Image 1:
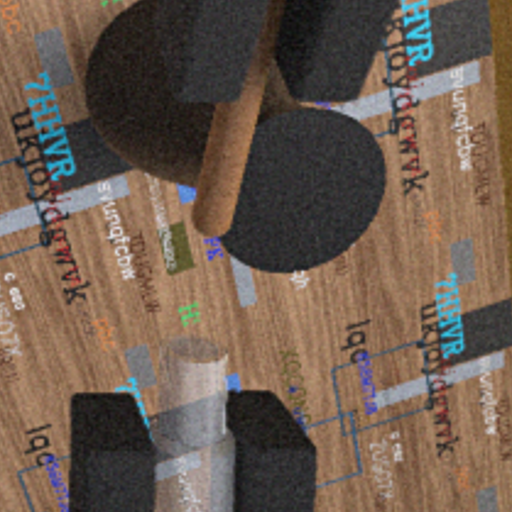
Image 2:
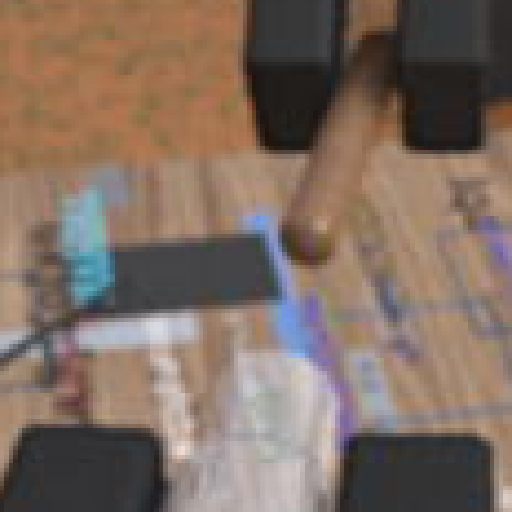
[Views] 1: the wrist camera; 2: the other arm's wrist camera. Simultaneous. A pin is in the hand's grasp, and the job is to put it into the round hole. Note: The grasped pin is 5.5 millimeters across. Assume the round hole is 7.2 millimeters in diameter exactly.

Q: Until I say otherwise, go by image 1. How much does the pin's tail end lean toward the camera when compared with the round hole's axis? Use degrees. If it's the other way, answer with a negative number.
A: 7
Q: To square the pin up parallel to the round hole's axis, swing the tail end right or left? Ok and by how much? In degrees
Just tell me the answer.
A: Left, 10°
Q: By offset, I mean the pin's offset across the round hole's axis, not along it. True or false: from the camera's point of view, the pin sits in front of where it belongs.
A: True
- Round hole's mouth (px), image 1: x=193, y=347
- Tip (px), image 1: x=206, y=234
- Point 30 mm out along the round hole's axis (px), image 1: x=198, y=150
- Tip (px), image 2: x=301, y=255
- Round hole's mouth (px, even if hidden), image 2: x=274, y=403
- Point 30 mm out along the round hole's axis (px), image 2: x=309, y=230
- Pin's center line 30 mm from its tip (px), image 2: x=370, y=80
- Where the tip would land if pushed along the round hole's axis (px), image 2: x=279, y=366
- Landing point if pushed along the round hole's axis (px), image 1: x=203, y=358
